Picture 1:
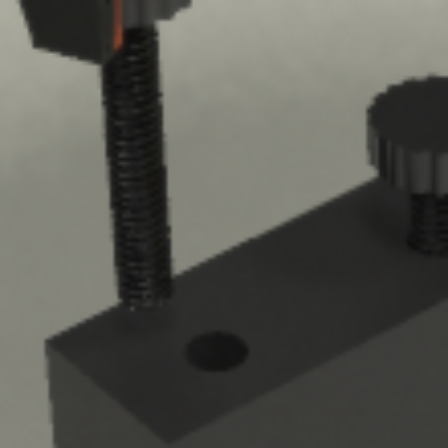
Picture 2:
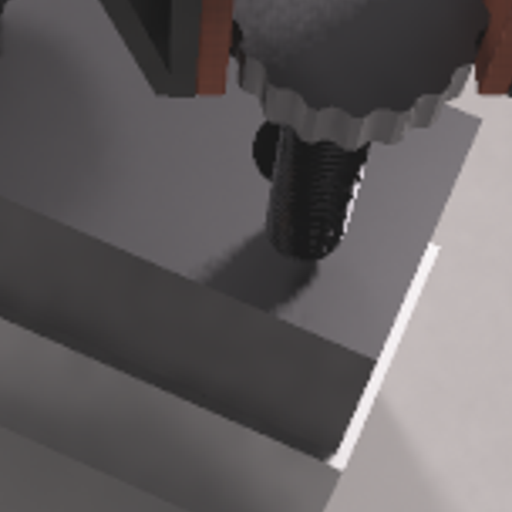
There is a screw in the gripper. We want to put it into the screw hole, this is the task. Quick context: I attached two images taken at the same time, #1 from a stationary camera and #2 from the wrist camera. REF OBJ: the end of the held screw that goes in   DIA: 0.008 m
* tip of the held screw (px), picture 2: (304, 225)
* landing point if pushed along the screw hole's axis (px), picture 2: (299, 246)
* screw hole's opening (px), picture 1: (216, 351)
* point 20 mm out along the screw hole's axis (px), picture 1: (209, 234)
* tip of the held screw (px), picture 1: (145, 293)
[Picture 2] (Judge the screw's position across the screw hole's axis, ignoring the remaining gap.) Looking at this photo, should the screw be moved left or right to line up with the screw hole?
It should be moved left.
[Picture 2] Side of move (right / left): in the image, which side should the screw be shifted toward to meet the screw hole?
Left
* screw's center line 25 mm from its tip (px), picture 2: (324, 140)
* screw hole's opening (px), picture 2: (294, 150)
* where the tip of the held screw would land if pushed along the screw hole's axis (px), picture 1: (148, 332)
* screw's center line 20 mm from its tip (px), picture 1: (137, 174)
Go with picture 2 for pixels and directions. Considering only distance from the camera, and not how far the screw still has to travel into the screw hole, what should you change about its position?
Move it farther from the camera
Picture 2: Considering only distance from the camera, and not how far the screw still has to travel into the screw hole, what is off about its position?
It is too close to the camera
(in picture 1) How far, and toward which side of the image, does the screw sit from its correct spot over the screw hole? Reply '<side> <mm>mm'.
left 9mm
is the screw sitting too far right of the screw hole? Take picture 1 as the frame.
no
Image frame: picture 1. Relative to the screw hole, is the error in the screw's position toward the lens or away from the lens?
Away from the lens
